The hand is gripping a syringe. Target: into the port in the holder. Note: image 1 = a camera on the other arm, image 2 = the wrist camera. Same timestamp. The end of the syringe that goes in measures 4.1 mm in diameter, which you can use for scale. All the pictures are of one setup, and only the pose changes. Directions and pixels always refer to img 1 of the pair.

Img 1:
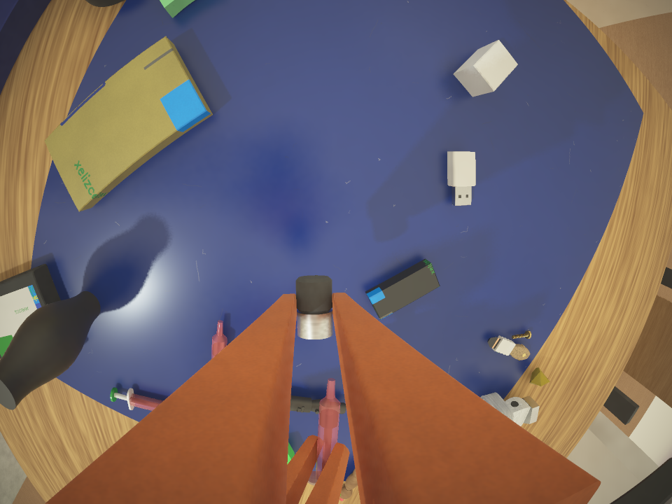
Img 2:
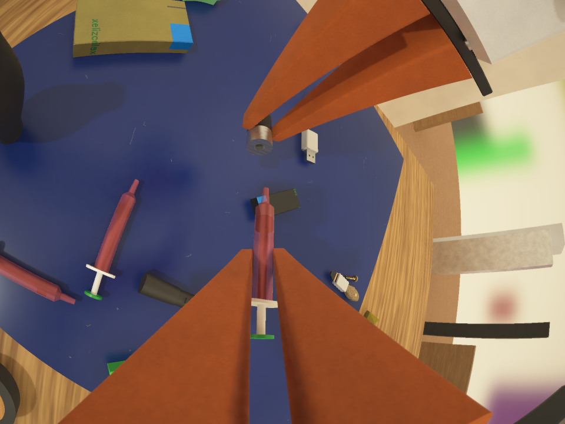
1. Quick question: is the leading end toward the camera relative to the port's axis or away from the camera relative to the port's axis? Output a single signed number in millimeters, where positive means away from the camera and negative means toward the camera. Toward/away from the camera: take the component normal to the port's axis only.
4.2
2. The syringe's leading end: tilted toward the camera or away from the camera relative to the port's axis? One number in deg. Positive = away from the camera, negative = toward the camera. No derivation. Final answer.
0.9
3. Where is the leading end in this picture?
x=331, y=379

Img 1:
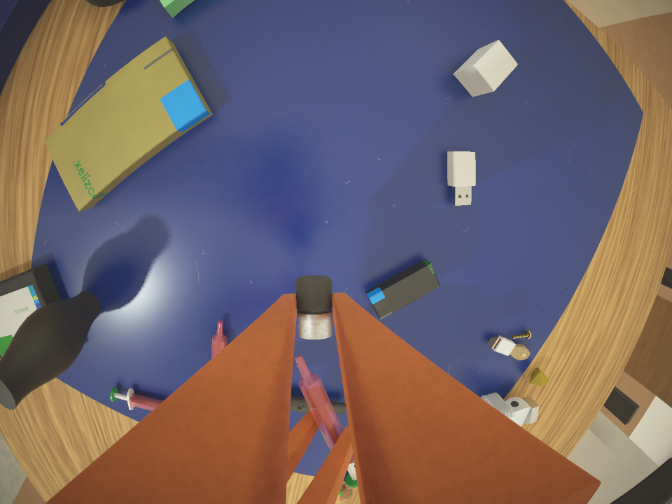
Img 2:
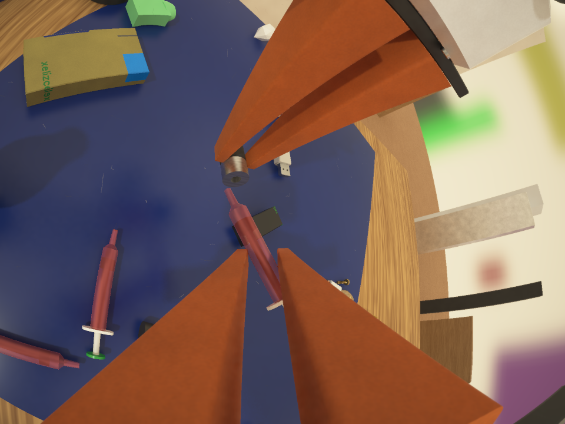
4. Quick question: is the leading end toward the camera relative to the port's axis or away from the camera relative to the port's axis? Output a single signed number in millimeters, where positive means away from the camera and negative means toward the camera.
-1.6
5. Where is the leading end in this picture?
x=298, y=356

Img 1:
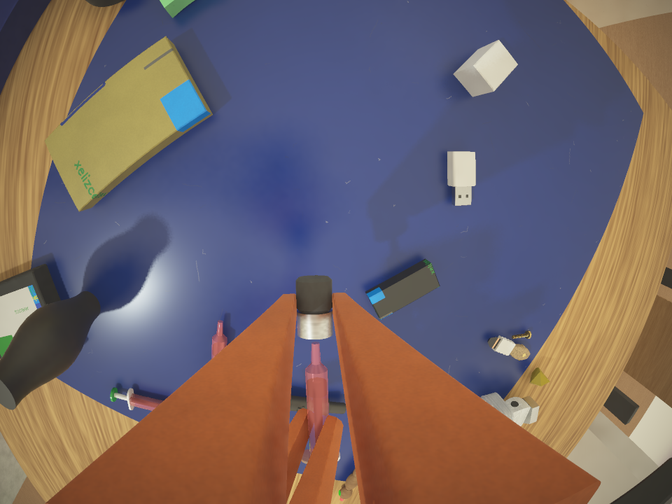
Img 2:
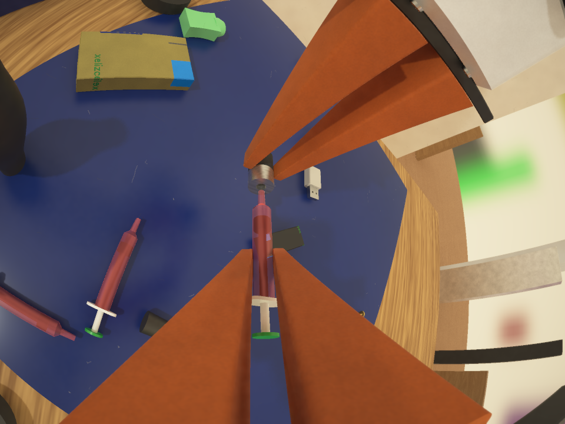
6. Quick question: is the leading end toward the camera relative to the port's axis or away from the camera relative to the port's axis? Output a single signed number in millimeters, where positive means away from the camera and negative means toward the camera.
-0.4
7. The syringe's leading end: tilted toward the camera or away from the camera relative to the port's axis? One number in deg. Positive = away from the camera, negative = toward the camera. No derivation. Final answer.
0.0
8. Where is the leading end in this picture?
x=315, y=343

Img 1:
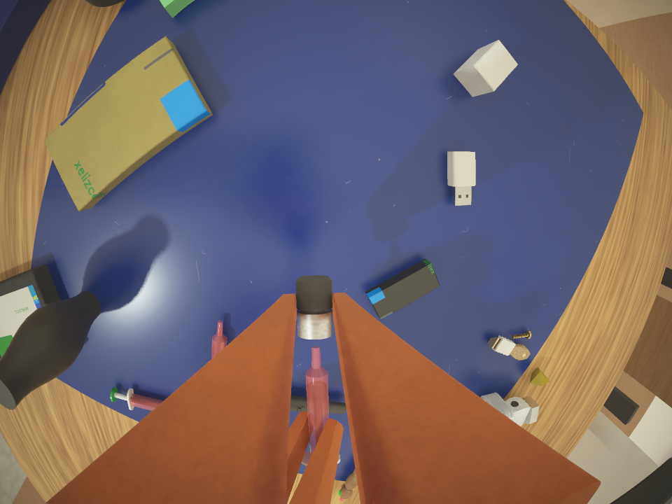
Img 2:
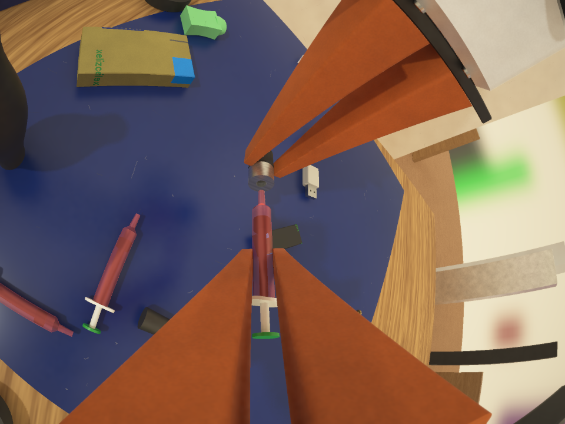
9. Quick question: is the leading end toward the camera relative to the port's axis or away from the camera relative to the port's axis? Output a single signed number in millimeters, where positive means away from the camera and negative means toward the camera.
0.0
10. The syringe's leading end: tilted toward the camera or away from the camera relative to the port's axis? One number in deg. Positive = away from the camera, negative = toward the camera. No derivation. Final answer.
0.0
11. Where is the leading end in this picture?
x=315, y=346
